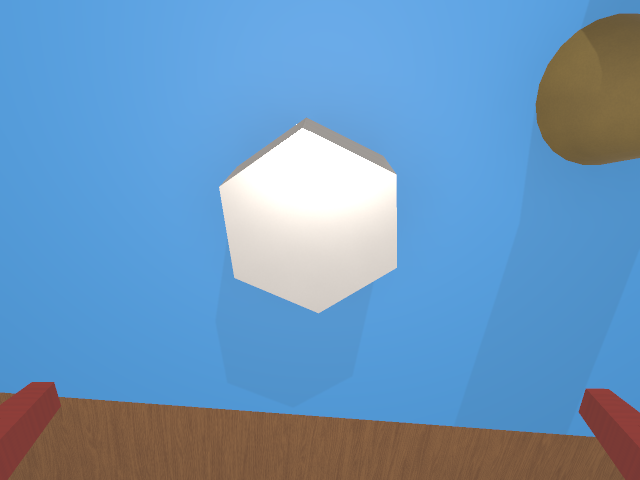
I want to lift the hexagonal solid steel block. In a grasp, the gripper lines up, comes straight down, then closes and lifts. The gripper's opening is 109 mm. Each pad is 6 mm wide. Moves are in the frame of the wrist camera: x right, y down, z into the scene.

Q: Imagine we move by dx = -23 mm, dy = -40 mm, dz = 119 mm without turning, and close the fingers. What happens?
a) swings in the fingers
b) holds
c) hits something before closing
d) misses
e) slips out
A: c

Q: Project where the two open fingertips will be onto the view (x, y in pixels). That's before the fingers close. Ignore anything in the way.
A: (162, 223) and (383, 225)
